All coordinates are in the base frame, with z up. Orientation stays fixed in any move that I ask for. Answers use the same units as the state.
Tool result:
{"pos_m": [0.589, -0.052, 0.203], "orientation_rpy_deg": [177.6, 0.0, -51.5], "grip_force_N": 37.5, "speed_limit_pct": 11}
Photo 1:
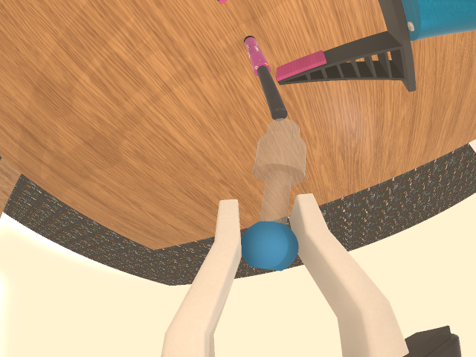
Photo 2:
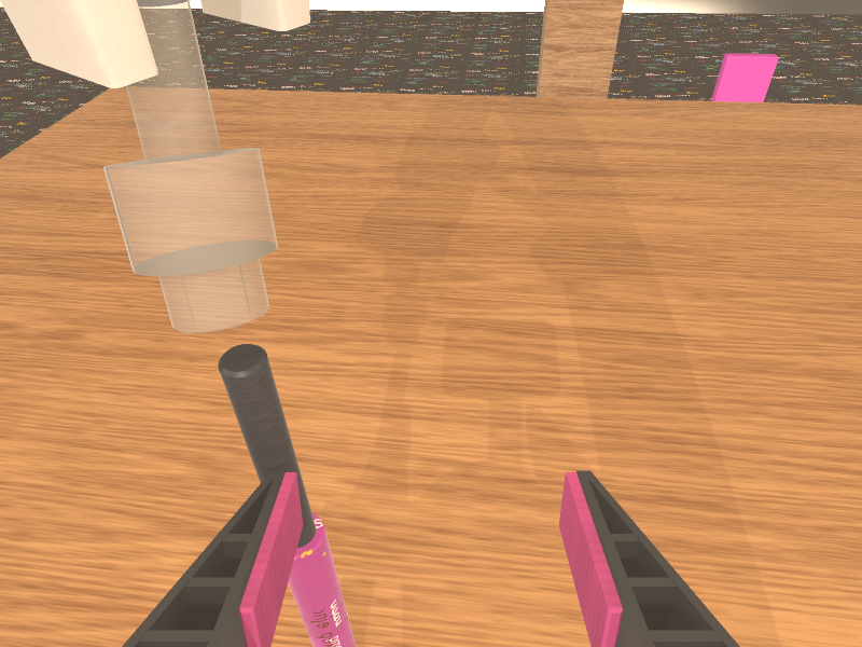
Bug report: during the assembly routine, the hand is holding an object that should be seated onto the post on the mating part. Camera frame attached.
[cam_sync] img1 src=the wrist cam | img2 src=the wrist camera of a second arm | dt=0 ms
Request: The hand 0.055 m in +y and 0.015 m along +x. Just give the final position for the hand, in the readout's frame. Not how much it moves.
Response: [0.604, 0.003, 0.203]
